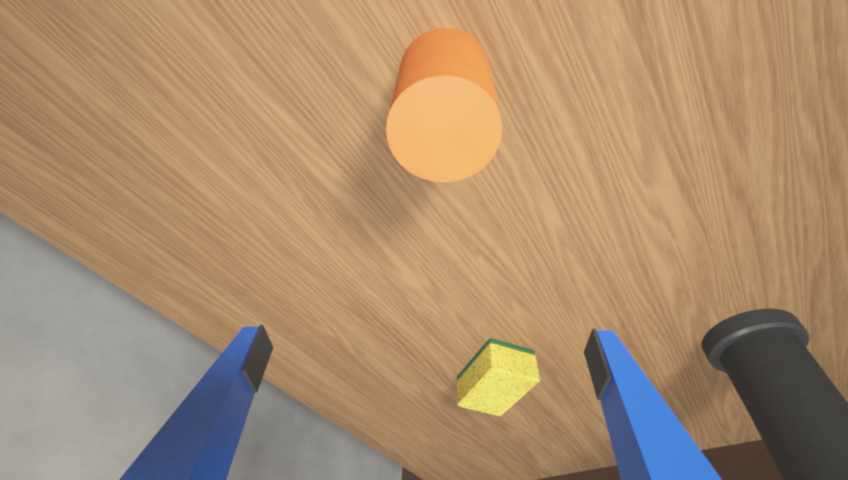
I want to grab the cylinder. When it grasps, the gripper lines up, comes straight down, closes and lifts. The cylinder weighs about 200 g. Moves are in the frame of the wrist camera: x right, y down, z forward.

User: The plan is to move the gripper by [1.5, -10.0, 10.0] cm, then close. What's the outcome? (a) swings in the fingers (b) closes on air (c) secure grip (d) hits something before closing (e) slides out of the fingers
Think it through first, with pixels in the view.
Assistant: Open fingertips: [360, 118] and [543, 115]
Their height above the table: 5.8 cm
Way in: clear.
The fingers overlap it by 2.2 cm from their tips.
Width at the pads: 5.8 cm
Once gripped, the pads press on it head-on.
Weight: about 200 g
Center of mass: [444, 101], 0.1 cm horizontally from the middle of where it's gripped
The pads can hold that.
Answer: c
